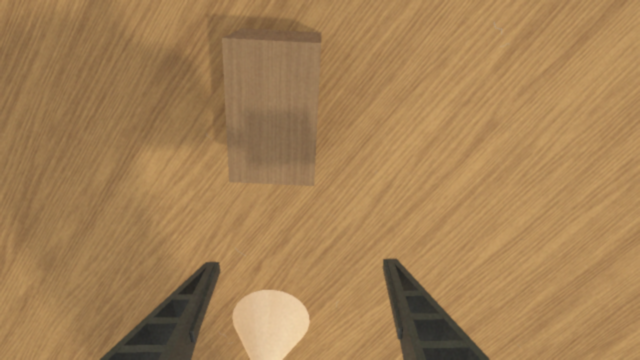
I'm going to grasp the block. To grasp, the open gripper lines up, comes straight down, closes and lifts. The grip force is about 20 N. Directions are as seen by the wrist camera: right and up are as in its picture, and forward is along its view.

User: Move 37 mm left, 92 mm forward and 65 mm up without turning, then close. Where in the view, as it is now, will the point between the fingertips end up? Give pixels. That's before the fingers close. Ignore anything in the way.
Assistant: [247, 125]

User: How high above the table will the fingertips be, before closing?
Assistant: 29 mm

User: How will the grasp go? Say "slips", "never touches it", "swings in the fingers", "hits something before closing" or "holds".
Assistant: hits something before closing
